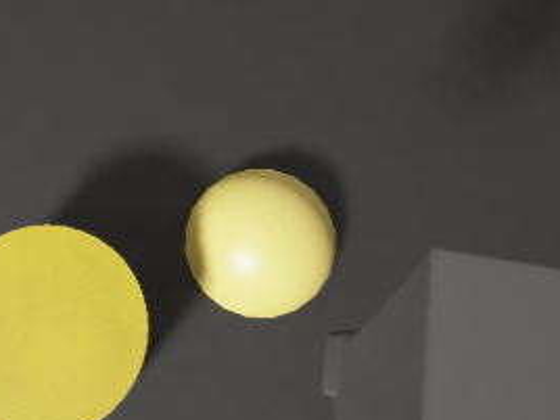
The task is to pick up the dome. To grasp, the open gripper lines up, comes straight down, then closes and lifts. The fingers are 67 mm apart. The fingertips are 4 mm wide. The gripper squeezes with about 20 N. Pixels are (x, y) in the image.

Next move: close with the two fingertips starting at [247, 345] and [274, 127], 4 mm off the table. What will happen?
It's held firmly, and lifts cleanly.
